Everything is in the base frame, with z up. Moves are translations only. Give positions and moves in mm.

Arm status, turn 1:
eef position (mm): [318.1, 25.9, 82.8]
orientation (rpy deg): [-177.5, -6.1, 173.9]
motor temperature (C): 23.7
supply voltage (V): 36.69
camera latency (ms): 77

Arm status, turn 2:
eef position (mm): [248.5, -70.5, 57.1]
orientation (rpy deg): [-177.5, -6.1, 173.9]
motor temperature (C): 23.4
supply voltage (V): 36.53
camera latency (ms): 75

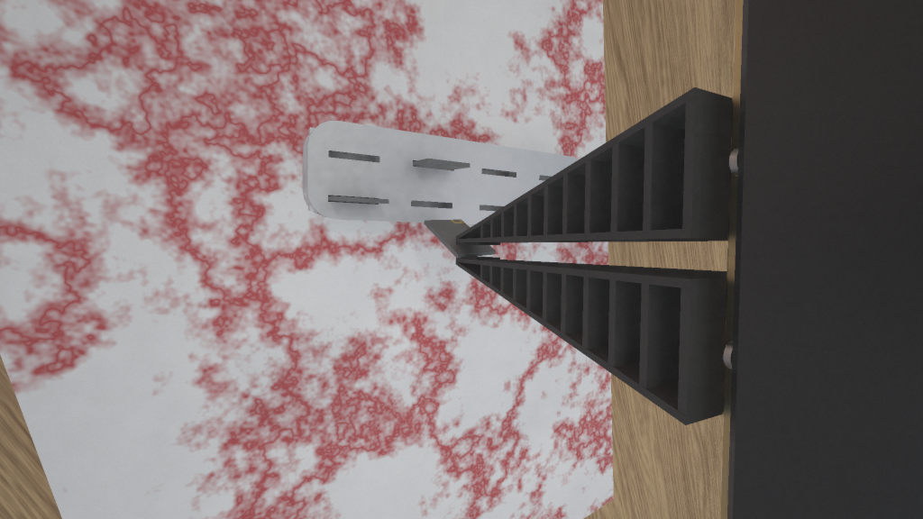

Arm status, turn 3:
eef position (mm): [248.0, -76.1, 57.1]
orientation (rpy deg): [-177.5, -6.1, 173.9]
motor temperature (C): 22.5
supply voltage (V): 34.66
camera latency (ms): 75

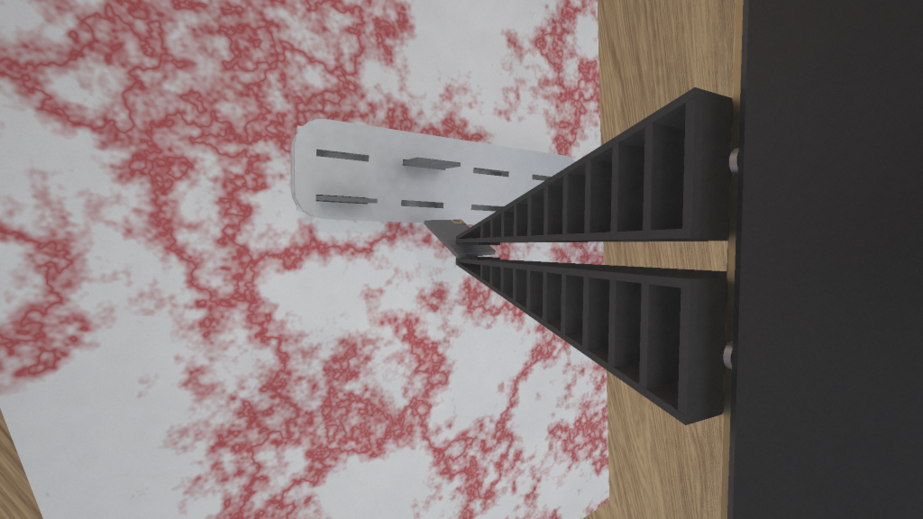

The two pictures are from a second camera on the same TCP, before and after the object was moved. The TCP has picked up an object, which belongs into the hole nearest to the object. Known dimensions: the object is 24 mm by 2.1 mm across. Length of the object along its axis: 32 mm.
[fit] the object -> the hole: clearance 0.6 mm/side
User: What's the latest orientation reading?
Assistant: [-177.5, -6.1, 173.9]

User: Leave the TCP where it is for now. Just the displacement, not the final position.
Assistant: [0.0, 0.0, 0.0]
